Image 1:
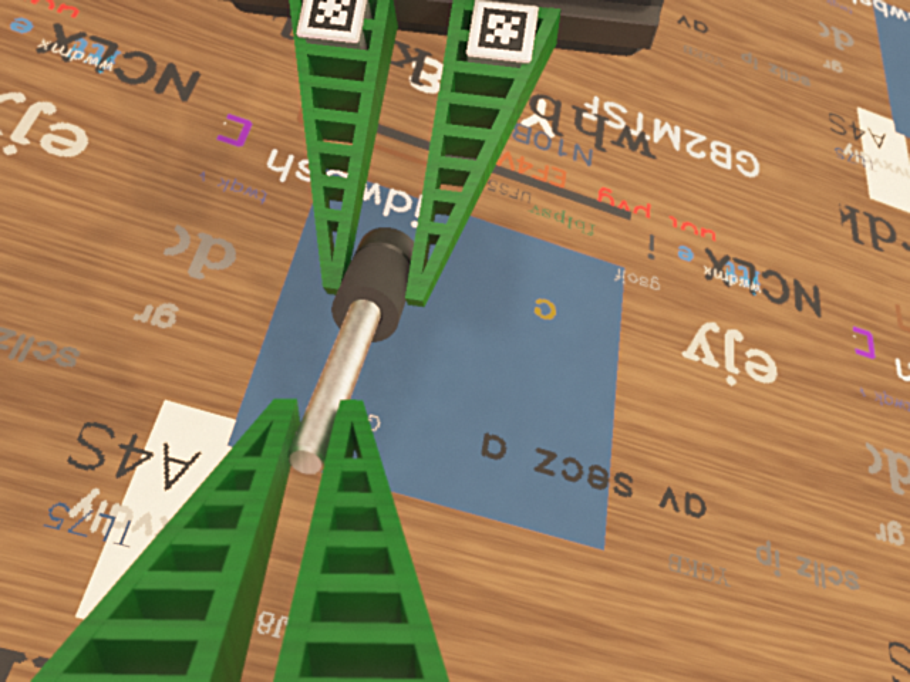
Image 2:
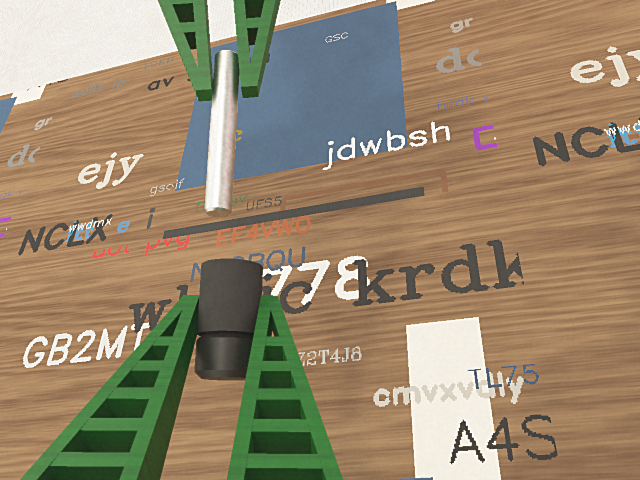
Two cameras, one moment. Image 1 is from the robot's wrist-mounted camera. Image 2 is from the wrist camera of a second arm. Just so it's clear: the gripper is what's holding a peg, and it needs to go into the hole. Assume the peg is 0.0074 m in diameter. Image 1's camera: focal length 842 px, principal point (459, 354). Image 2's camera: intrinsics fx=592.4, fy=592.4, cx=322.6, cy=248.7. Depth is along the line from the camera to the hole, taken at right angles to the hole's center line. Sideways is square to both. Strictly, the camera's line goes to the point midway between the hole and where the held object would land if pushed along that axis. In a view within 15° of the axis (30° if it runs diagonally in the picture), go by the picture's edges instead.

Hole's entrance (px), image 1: (365, 315)
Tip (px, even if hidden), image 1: (365, 311)
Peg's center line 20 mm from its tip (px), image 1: (344, 365)
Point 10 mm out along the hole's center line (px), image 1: (355, 338)
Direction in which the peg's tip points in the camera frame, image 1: [0.14, -0.61, 0.78]
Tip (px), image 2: (217, 213)
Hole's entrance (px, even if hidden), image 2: (232, 266)
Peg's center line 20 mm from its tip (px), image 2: (222, 146)
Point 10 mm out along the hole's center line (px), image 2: (234, 232)
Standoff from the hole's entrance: 12.1 mm
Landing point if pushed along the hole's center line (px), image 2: (215, 257)
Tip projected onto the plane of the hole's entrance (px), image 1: (376, 283)
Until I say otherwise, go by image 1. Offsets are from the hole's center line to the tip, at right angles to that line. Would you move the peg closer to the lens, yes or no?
No
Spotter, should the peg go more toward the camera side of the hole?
No
